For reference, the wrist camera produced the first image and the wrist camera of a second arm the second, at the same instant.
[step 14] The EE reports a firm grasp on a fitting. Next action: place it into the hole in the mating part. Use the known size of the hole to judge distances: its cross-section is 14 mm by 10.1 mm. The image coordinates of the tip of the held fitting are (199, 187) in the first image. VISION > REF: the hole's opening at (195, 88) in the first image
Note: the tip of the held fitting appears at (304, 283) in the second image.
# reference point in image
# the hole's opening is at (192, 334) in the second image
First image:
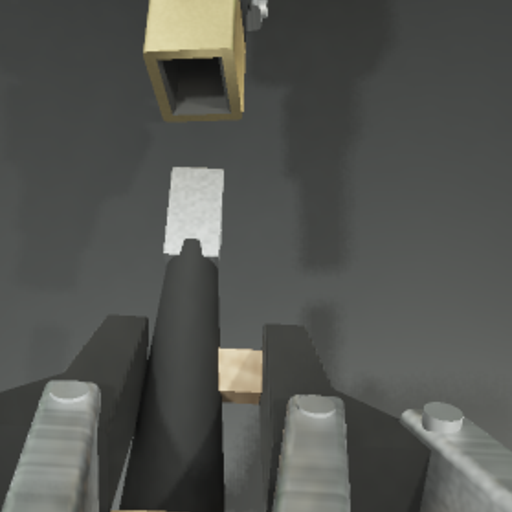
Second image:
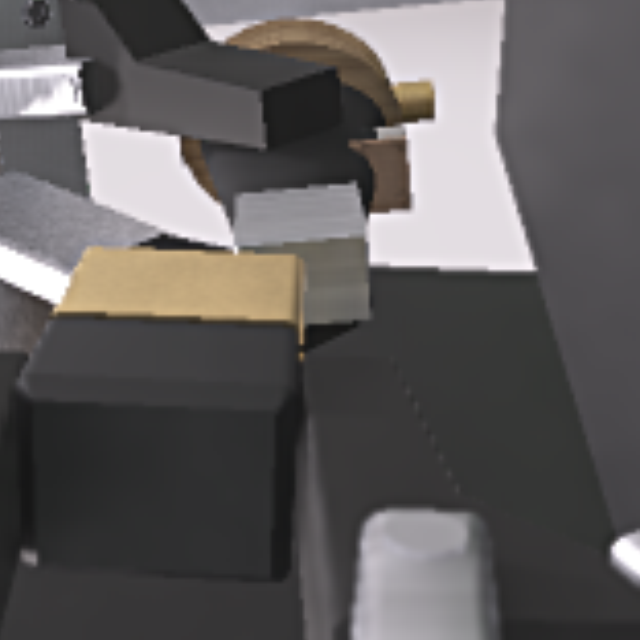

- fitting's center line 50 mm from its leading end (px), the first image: (177, 454)
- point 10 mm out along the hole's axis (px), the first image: (192, 133)
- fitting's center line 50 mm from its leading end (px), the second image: (294, 155)
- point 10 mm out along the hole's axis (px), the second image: (202, 296)
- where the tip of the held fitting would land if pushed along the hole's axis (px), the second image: (300, 341)
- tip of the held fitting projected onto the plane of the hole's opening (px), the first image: (203, 120)
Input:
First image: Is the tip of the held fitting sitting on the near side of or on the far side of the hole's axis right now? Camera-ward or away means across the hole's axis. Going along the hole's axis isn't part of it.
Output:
far side
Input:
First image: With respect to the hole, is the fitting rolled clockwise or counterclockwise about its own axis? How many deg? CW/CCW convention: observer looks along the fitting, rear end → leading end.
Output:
clockwise, 7°
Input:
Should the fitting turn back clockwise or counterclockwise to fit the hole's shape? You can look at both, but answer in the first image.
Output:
counterclockwise
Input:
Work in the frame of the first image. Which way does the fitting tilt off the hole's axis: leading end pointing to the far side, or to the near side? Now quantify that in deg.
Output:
far side, 3°
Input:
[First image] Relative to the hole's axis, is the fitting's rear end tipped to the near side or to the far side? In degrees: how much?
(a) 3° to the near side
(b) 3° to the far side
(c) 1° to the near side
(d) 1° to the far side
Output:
a
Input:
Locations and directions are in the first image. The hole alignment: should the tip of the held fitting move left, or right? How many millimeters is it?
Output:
left, 2.0 mm
